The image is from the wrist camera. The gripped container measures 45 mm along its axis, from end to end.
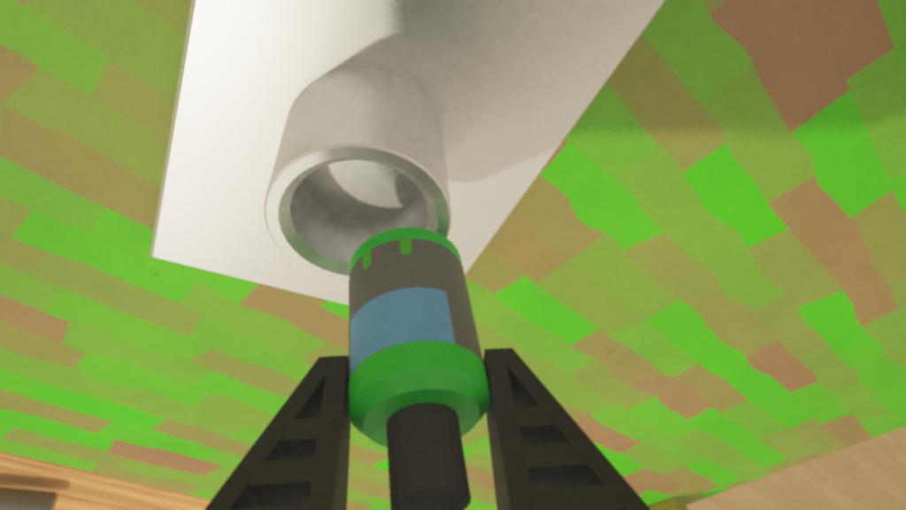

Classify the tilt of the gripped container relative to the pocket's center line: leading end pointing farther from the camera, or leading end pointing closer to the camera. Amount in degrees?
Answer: Farther, 1°

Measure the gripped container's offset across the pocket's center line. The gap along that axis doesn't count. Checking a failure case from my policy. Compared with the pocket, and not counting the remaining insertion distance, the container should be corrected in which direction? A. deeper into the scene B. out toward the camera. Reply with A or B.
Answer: B
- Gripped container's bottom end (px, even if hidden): [405, 262]
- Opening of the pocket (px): [359, 223]
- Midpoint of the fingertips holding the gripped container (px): [417, 365]
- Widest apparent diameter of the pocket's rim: 140 px
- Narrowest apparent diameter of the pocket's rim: 103 px
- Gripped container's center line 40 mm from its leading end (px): [427, 467]
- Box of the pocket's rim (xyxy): [289, 166, 428, 270]
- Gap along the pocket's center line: 1.8 mm
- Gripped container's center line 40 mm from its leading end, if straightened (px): [408, 471]
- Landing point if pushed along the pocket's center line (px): [405, 255]
